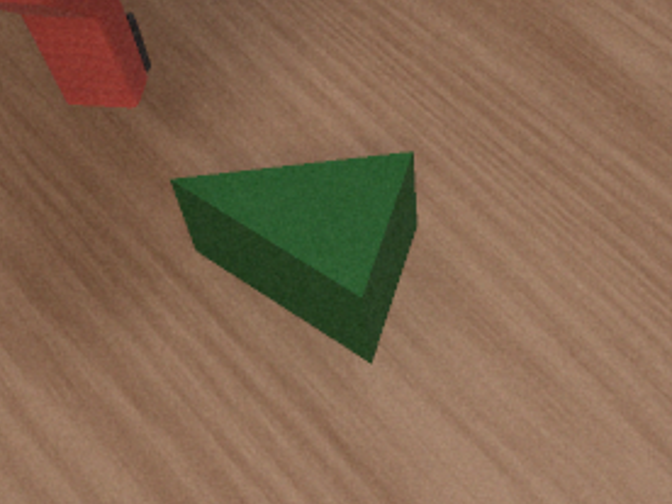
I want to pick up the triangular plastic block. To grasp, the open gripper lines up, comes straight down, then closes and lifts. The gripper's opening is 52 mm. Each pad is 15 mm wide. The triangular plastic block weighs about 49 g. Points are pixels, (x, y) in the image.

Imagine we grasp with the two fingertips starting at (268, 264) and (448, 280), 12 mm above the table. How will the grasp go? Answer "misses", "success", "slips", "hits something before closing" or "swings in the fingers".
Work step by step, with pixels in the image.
Way in: a finger hits the triangular plastic block at (250, 230).
Answer: hits something before closing
